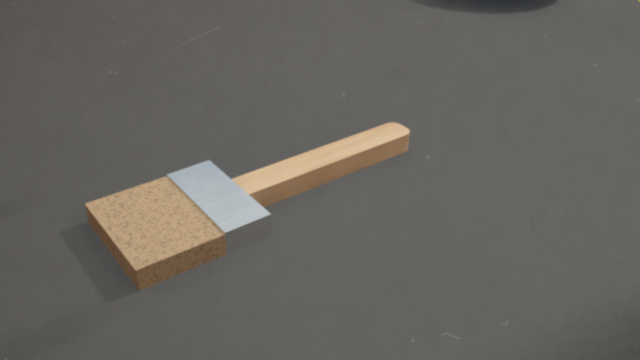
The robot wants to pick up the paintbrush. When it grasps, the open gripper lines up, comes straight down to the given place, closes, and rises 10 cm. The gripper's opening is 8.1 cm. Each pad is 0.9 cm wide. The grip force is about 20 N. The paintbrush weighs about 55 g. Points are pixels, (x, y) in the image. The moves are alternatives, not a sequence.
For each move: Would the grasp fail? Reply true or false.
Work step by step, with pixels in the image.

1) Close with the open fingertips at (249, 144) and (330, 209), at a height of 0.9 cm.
Way in: clear.
The fingers overlap it by 0.3 cm from their tips.
Width at the pads: 1.7 cm
Once gripped, the pads press on it head-on.
Weight: about 55 g
Center of mass: (235, 197), 3.3 cm horizontally from the middle of where it's gripped
The pads can hold that.
Answer: false

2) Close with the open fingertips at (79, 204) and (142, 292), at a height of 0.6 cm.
Way in: clear.
The fingers overlap it by 0.6 cm from their tips.
Width at the pads: 6.2 cm
Once gripped, the pads press on it head-on.
Weight: about 55 g
Center of mass: (235, 197), 6.8 cm horizontally from the middle of where it's gripped
The pads can hold that.
Answer: false

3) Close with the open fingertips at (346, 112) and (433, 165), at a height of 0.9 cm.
Way in: clear.
The fingers overlap it by 0.3 cm from their tips.
Width at the pads: 1.7 cm
Once gripped, the pads press on it head-on.
Weight: about 55 g
Center of mass: (235, 197), 10.6 cm horizontally from the middle of where it's gripped
The pads can hold that.
Answer: false

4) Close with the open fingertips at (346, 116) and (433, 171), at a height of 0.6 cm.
Way in: clear.
The fingers overlap it by 0.6 cm from their tips.
Width at the pads: 1.7 cm
Once gripped, the pads press on it head-on.
Weight: about 55 g
Center of mass: (235, 197), 10.6 cm horizontally from the middle of where it's gripped
The pads can hold that.
Answer: false

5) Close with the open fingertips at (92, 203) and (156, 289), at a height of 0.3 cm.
Way in: clear.
The fingers overlap it by 0.9 cm from their tips.
Width at the pads: 6.2 cm
Once gripped, the pads press on it head-on.
Weight: about 55 g
Center of mass: (235, 197), 6.3 cm horizontally from the middle of where it's gripped
The pads can hold that.
Answer: false

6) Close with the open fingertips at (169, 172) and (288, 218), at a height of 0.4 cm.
Way in: clear.
The fingers overlap it by 0.9 cm from their tips.
Width at the pads: 4.8 cm
Once gripped, the pads press on it about 20° from head-on.
Weight: about 55 g
Center of mass: (235, 197), 0.8 cm horizontally from the middle of where it's gripped
The pads can hold that.
Answer: false
